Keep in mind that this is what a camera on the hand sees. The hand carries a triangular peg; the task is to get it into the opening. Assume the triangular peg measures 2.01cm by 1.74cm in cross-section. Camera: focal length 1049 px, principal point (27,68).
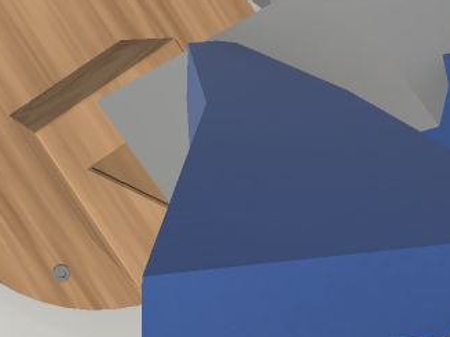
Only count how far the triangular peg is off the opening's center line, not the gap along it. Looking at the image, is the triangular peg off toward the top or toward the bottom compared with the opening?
It's off toward the top of the image.
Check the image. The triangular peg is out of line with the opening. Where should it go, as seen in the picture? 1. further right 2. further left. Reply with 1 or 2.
1
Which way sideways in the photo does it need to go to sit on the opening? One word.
right
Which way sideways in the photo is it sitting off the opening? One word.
left
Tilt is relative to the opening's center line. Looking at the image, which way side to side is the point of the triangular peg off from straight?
Left
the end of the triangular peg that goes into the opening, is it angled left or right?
left
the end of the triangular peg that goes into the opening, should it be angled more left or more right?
right
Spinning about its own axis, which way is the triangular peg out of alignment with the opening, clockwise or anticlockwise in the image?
It's out clockwise.
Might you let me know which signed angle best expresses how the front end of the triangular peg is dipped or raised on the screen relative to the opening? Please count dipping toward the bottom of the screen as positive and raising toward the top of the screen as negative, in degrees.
+15°
